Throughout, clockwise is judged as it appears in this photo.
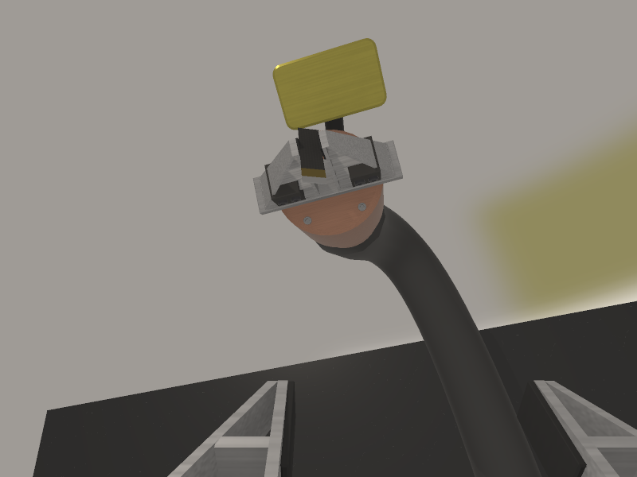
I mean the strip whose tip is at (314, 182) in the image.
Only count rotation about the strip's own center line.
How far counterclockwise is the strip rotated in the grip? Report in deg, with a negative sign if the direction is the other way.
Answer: -24.5
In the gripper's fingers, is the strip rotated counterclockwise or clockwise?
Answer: clockwise
